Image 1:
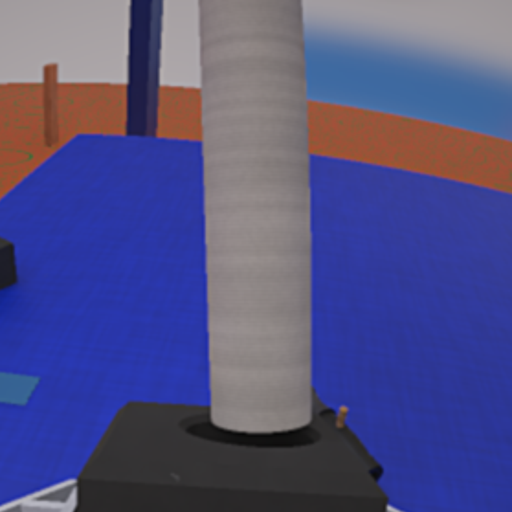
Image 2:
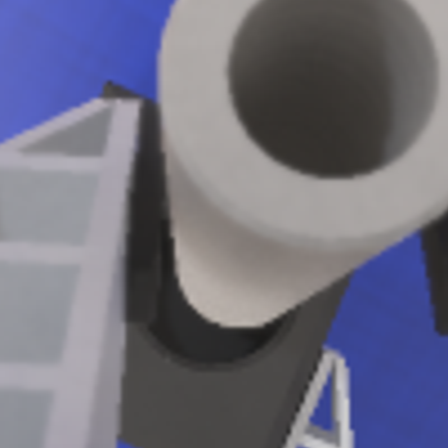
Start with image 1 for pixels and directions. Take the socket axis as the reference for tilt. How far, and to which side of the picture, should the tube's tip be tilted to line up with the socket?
6° to the left
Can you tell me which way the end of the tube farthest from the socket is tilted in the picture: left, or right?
Left
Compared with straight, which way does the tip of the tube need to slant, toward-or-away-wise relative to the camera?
Toward the camera
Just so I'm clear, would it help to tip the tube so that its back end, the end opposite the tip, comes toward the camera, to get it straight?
No
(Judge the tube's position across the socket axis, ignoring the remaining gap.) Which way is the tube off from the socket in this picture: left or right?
right
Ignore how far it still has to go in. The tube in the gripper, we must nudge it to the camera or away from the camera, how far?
To the camera, 3.8 mm.
